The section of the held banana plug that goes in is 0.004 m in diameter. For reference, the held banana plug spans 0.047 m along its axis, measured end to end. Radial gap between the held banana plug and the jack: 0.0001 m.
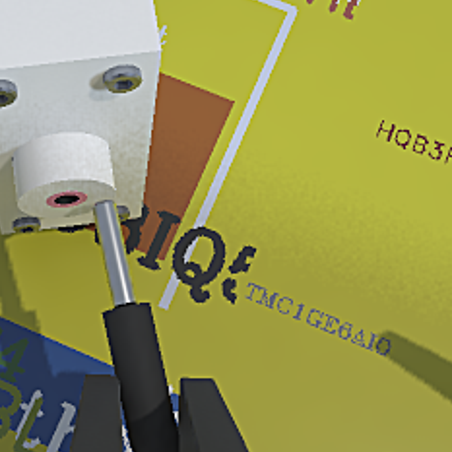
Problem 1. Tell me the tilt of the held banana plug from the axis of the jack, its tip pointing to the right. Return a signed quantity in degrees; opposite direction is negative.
-4

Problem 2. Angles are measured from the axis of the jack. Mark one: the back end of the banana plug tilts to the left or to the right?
right

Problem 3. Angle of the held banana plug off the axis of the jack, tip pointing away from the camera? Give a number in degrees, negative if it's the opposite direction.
-9

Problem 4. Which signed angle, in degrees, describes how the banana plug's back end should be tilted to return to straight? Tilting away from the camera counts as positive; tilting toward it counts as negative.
-9°

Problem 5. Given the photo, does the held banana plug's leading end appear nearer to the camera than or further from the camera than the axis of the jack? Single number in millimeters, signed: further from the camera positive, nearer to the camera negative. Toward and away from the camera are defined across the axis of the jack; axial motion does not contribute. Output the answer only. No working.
-1.7

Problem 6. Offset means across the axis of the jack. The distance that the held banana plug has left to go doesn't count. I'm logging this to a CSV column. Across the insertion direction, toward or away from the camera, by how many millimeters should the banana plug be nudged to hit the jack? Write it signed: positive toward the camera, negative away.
-1.7
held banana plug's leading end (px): [103, 202]
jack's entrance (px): [66, 199]
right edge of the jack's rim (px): [79, 197]
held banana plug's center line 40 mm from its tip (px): [154, 442]
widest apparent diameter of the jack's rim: 25 px
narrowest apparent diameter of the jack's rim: 9 px
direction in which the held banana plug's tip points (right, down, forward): [-0.21, -0.97, 0.14]
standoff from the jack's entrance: 2.1 mm
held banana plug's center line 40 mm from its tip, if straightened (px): [137, 444]
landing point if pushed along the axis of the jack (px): [101, 190]
